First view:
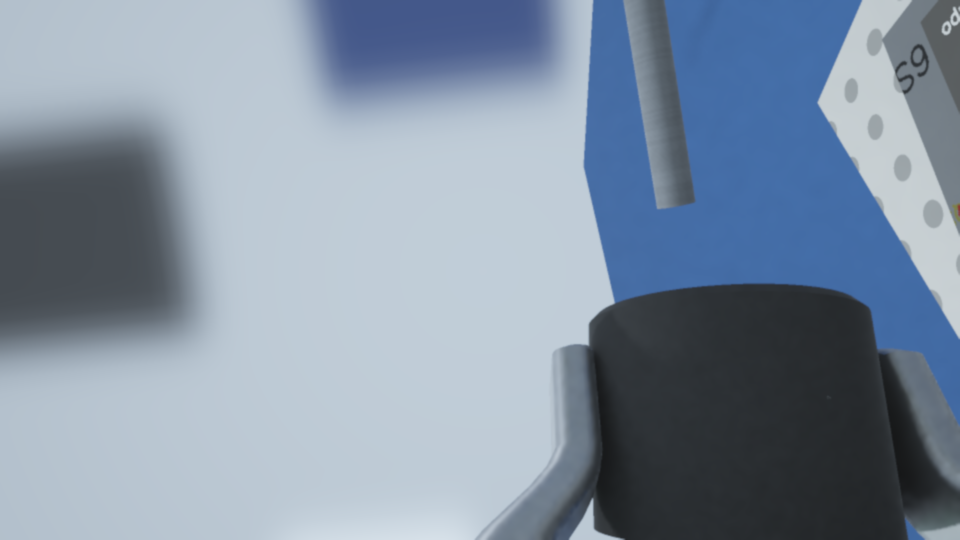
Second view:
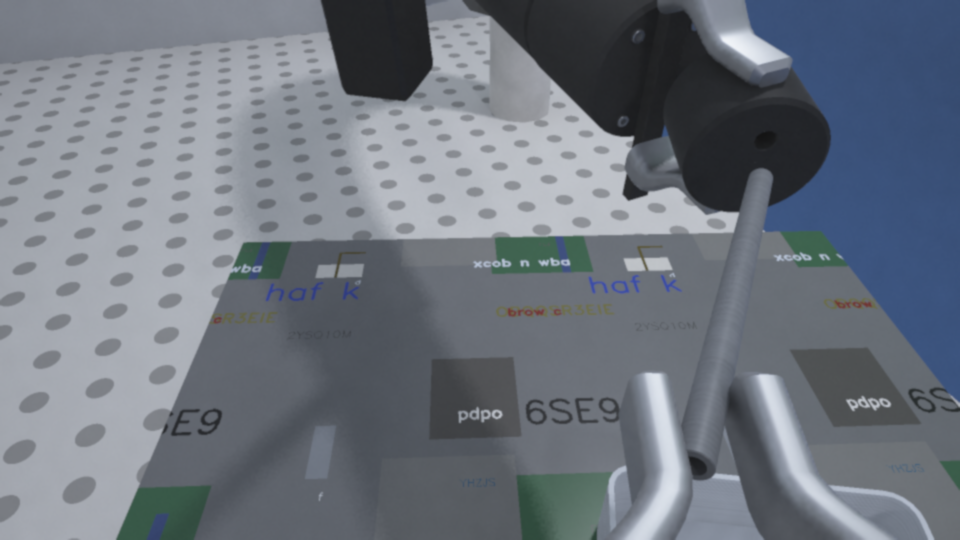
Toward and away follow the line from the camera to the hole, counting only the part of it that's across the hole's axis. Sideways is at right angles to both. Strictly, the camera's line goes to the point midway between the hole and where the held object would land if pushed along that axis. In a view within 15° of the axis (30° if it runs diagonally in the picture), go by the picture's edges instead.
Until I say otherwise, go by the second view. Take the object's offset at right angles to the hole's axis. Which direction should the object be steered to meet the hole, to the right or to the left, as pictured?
It should be steered to the right.

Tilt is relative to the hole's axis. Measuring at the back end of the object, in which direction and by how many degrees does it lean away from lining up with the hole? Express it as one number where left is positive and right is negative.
+13°

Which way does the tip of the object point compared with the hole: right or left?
Right

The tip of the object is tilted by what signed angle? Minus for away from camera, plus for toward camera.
-24°

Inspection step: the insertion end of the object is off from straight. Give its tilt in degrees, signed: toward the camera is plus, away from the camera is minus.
-24°
